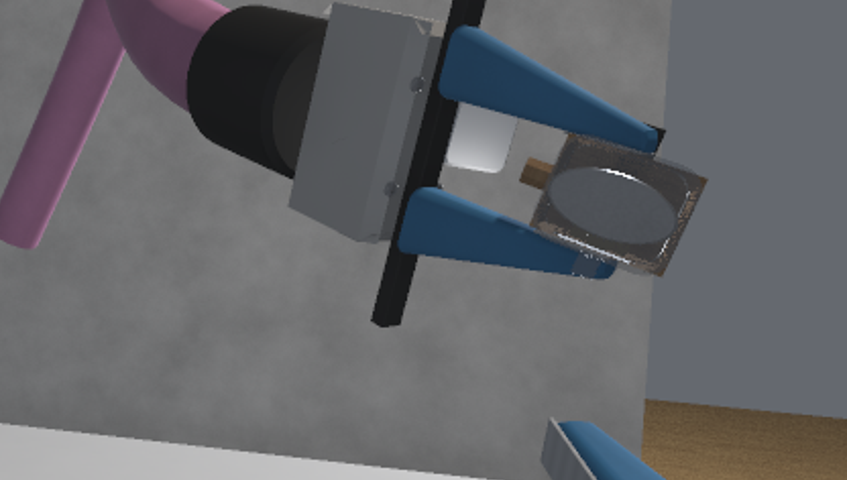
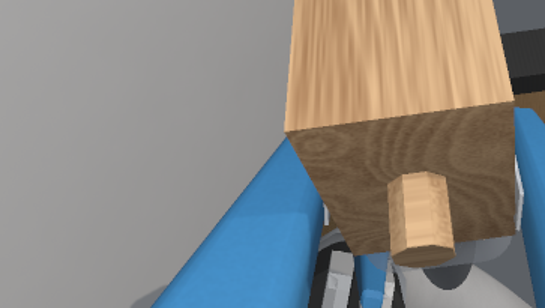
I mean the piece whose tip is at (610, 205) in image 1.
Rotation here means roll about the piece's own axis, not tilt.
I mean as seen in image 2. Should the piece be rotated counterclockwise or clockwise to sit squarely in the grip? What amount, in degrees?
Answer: clockwise, 6°
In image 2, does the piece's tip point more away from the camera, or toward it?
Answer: away
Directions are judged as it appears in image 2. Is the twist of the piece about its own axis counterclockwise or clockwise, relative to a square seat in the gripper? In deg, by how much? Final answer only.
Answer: counterclockwise, 6°
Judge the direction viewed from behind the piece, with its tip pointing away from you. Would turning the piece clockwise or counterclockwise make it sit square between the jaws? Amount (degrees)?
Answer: clockwise, 6°
